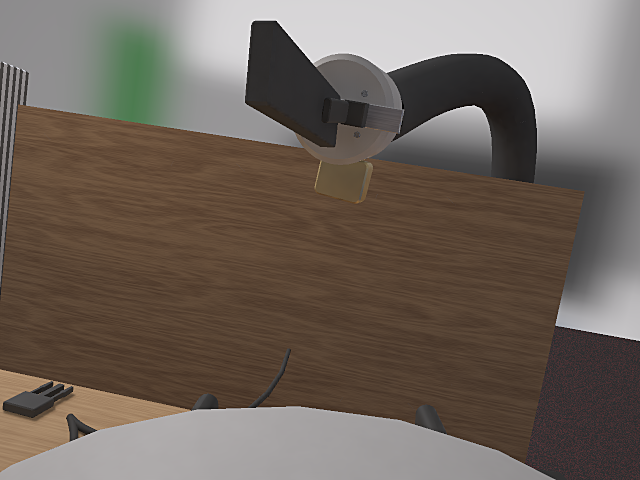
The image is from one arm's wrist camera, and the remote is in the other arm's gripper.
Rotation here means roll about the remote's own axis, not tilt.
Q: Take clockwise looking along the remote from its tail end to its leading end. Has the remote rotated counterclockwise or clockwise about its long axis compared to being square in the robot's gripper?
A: Clockwise

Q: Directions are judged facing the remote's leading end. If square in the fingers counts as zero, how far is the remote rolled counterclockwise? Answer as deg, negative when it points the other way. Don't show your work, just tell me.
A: 7.0
